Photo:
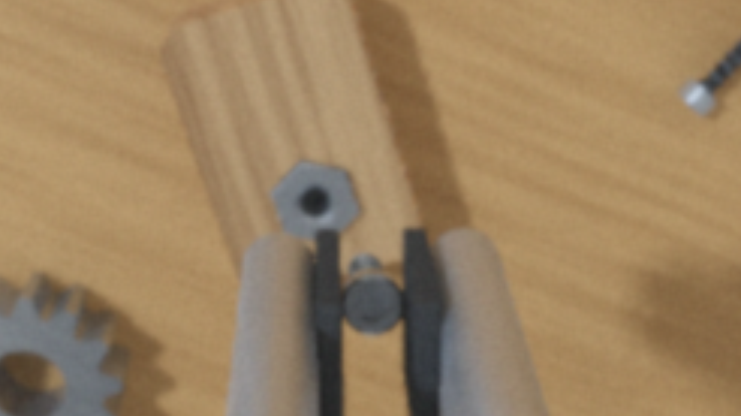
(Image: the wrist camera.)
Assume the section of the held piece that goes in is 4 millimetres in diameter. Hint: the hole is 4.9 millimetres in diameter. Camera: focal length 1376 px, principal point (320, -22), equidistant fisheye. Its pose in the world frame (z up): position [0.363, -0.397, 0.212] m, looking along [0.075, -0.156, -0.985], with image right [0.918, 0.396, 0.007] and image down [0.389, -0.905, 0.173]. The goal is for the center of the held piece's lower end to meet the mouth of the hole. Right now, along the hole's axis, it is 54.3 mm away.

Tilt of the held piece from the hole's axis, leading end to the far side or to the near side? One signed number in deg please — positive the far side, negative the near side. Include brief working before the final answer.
Leading end at (365, 270)
10 mm back along its center line: (368, 287)
If it were straight, that would be at (368, 306)
The difference has a component of 18.3 px to the near side
At about 8.83 px/mm, that's 18.3 / 8.83 = 2.1 mm
Its rear end leans asin(2.1 / 10) = 12° that way, so its leading end points to the far side
Answer: 12
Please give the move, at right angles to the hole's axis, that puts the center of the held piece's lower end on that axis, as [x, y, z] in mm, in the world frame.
[-0.4, -12.5, 0.0]
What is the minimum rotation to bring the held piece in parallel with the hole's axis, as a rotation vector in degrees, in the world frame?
[11, 5, 0]
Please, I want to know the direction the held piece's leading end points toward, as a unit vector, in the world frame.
[0.08, -0.19, -0.98]
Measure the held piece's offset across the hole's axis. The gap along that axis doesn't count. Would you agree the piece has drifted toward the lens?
Yes
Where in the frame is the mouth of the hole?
(315, 204)
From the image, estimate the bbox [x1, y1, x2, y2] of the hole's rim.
[299, 189, 331, 219]
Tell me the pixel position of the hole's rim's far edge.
(316, 219)
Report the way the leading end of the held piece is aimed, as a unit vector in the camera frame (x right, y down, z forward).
[-0.01, 0.04, 1.00]
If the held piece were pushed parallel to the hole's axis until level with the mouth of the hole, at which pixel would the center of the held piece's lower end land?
(351, 132)
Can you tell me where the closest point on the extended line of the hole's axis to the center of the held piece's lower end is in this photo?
(317, 362)
